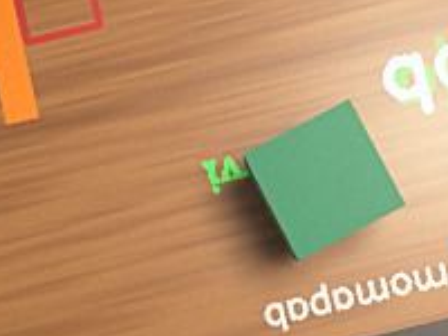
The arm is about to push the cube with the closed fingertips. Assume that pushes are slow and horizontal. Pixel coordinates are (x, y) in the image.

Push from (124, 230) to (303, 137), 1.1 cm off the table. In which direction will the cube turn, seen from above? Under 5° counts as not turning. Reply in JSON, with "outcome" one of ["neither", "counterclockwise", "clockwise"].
{"outcome": "clockwise"}
